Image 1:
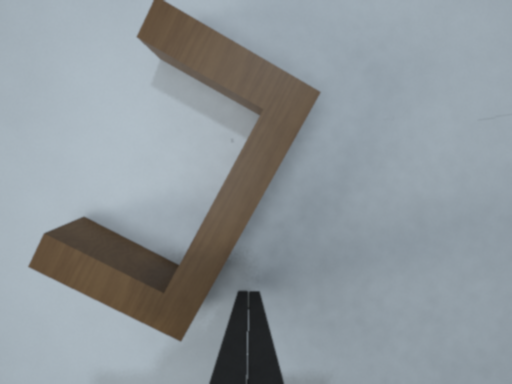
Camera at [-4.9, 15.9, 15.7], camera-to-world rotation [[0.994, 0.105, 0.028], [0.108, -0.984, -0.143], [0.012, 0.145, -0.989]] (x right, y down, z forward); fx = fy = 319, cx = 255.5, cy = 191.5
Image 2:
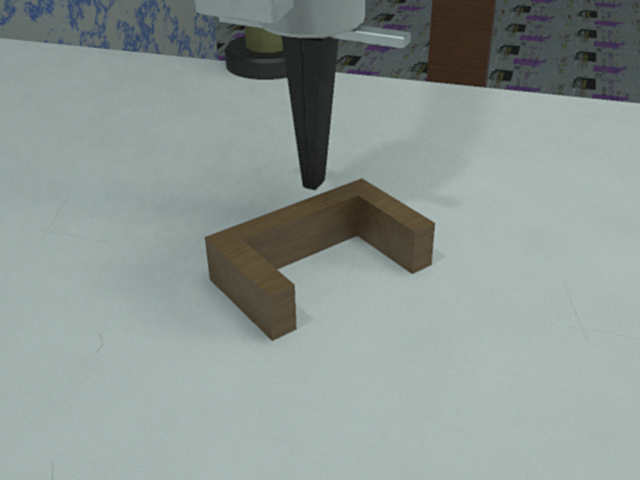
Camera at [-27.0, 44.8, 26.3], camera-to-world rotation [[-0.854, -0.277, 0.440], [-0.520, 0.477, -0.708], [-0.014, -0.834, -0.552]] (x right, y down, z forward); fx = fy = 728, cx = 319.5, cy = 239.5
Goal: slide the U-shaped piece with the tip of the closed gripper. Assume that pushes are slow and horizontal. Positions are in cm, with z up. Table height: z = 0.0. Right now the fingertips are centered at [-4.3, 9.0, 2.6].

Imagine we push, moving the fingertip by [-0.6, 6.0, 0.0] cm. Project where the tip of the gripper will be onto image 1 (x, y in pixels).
[248, 168]

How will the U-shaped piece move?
It slides, and turns counterclockwise by about 10° (seen from above).

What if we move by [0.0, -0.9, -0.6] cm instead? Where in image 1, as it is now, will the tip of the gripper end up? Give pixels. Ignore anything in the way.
[246, 316]

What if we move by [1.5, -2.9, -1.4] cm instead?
[273, 348]

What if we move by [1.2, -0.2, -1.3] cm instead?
[273, 298]
